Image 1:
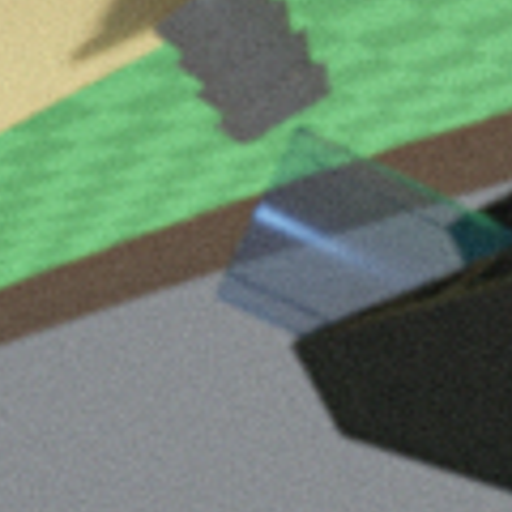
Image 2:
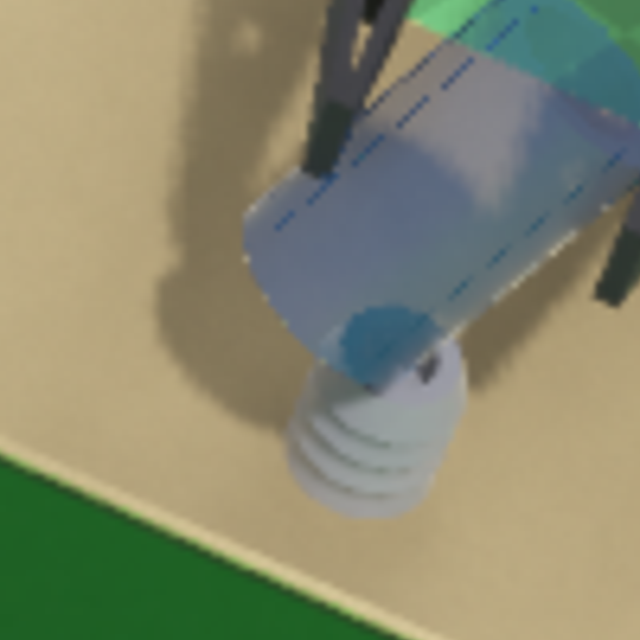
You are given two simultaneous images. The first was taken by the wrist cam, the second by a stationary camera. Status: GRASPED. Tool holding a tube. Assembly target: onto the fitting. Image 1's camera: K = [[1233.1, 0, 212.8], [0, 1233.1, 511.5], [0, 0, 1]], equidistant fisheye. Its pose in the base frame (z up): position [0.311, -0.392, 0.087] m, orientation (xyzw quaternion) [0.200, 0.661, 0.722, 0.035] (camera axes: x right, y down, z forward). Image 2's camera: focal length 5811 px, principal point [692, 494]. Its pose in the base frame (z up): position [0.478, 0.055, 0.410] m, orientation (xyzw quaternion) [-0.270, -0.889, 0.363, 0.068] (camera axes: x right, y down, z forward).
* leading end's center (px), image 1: [255, 210]
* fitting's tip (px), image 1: [288, 121]
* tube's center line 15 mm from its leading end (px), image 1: [388, 275]
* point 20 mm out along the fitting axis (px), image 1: [388, 285]
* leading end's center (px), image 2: [324, 295]
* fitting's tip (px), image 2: [401, 354]
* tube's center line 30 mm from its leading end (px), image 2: [572, 85]
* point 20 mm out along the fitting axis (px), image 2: [458, 214]
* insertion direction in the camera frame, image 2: [-0.28, 0.57, 0.77]
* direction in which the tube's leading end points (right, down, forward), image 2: [-0.71, 0.57, 0.42]
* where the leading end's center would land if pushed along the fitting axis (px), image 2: [308, 336]
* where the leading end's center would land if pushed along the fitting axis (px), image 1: [223, 160]
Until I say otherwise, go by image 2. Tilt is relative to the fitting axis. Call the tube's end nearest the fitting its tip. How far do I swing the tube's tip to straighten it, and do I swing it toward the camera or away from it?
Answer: 21.5°, away from the camera
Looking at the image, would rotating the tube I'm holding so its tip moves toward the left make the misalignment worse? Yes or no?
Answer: Yes
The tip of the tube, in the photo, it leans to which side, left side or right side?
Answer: left
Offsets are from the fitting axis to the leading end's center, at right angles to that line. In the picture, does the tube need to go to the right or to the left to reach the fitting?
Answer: It needs to go to the right.
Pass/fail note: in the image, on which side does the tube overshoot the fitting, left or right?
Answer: Left
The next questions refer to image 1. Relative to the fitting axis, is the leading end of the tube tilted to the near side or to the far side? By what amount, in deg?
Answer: far side, 1.7°
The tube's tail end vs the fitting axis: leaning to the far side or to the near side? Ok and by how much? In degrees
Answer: near side, 1.7°
